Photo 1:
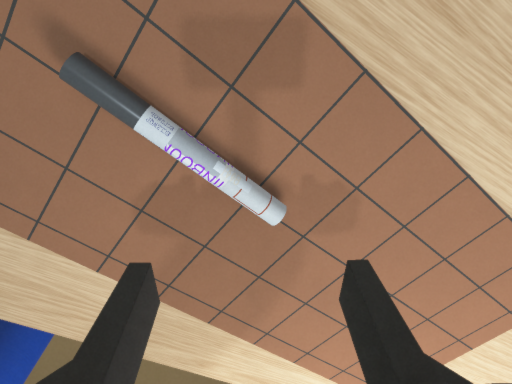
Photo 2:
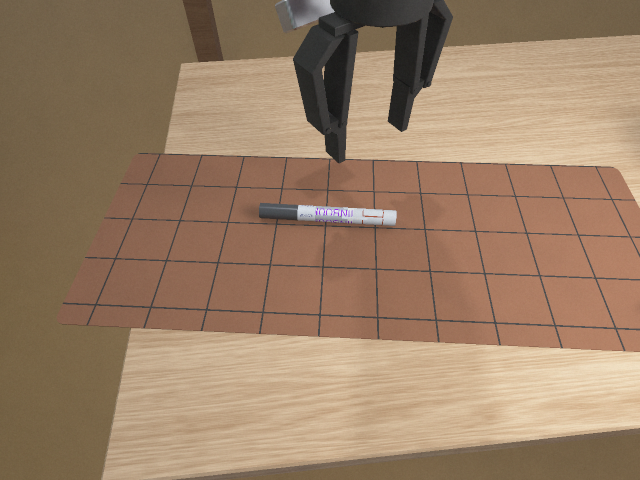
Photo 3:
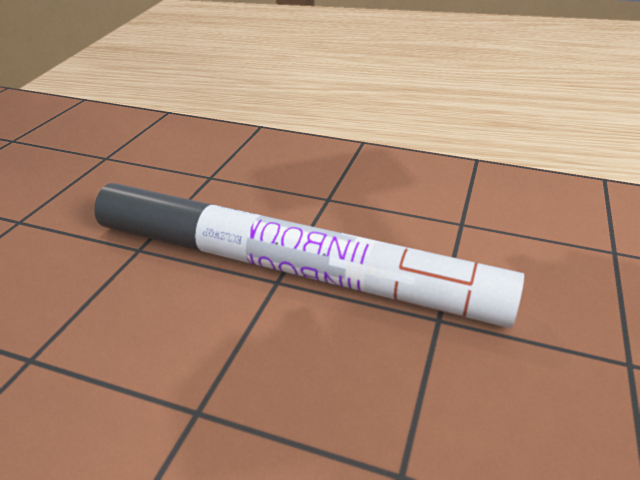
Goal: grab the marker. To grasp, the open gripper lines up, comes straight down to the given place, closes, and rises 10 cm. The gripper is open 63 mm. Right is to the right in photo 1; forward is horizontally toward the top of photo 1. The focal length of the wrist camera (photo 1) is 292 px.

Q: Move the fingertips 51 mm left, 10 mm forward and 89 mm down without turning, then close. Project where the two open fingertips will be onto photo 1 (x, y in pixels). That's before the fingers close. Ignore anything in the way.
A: (106, 154) and (215, 154)

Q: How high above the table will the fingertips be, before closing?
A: 7 mm

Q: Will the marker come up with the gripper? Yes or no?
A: No
